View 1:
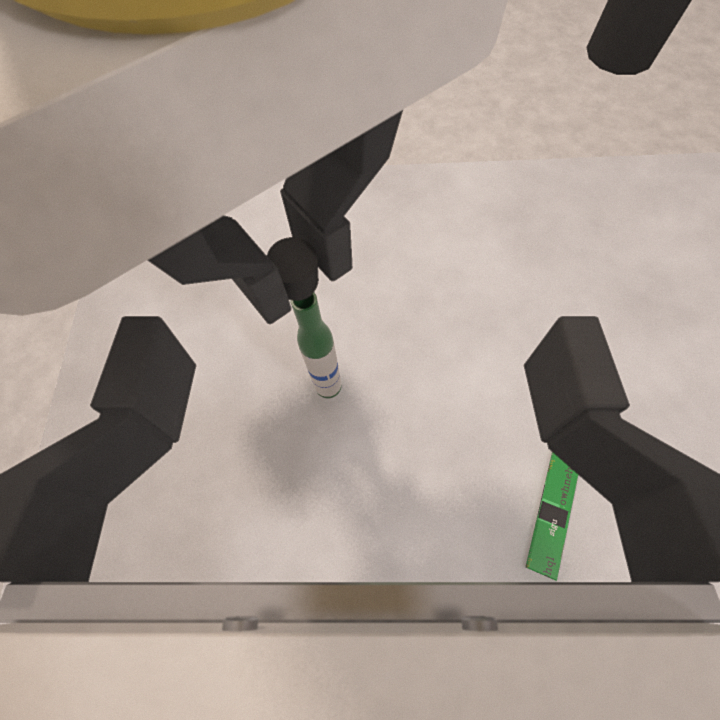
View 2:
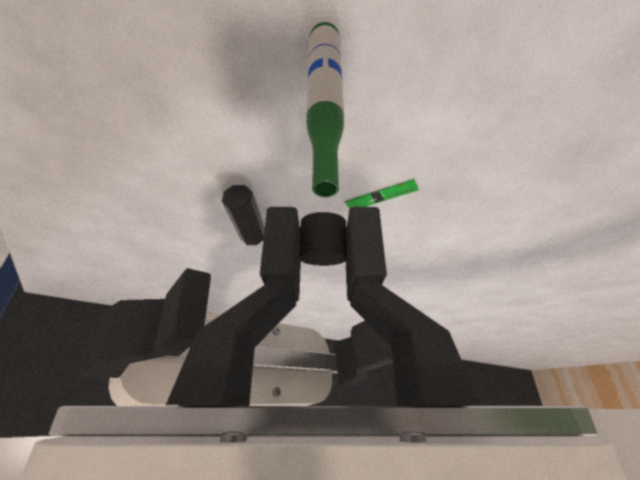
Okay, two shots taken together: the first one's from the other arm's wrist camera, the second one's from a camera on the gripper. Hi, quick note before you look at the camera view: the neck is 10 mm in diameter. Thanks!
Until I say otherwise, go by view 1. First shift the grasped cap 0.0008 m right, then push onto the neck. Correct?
No. Swing the grasped cap's rear end 3° left and 8° away from the camera, pivoting on its leading end. Then make that move, and guide it straight on.

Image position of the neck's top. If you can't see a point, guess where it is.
(303, 299)

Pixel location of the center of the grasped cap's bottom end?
(295, 279)

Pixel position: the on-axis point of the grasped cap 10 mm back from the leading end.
(293, 265)

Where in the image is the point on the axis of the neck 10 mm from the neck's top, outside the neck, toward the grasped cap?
(299, 284)

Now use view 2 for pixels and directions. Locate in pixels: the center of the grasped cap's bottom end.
(323, 221)

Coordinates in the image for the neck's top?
(325, 189)

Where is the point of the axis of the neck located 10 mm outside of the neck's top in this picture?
(325, 211)

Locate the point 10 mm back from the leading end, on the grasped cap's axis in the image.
(323, 249)

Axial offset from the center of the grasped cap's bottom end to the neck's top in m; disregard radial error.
0.0140 m

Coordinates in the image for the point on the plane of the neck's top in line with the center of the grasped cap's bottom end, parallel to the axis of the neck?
(323, 189)

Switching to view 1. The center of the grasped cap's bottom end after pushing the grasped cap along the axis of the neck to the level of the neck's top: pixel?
(301, 300)

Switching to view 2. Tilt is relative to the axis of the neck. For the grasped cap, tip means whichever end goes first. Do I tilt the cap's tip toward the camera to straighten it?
No.

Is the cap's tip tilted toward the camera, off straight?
Yes.
